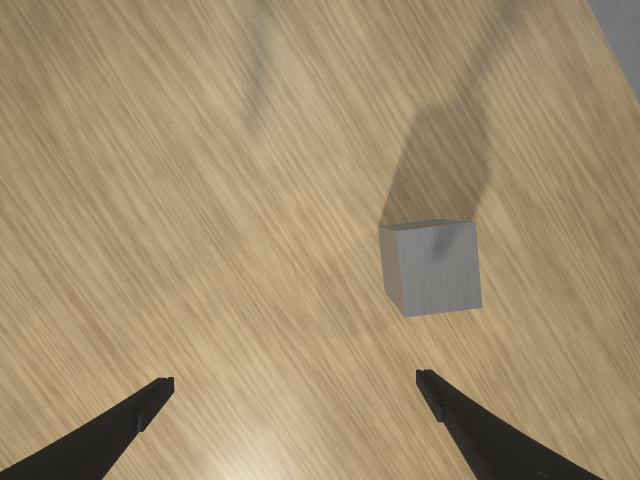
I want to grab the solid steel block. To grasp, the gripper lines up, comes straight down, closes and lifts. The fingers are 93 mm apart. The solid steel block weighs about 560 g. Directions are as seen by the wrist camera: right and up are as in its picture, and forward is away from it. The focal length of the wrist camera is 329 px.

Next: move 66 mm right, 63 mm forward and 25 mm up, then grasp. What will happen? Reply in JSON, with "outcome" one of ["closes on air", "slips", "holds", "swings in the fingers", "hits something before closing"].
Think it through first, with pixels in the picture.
Open fingertips: (337, 293) and (498, 288)
Their height above the table: 13 mm
Way in: clear.
The fingers overlap it by 34 mm from their tips.
Width at the pads: 37 mm
Once gripped, the pads press on it head-on.
Weight: about 560 g
Center of mass: (423, 262), 20 mm horizontally from the middle of where it's gripped
The pads can hold that.
Answer: {"outcome": "holds"}

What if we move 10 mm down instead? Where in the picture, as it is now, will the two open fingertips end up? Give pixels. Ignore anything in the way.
(174, 409) and (415, 402)

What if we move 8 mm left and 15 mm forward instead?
(172, 368) and (387, 362)
